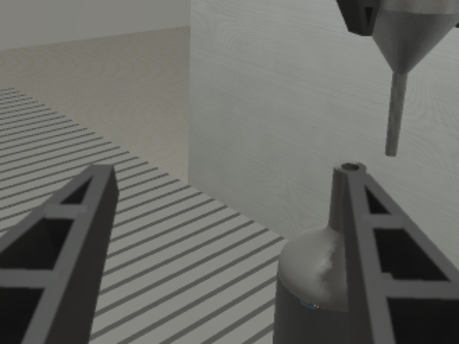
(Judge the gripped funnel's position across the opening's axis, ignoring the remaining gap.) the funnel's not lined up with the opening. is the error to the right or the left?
to the right
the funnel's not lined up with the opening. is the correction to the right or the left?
to the left
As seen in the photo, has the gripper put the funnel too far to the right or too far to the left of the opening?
It has put it too far to the right.
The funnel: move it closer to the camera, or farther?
Closer
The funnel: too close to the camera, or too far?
Too far
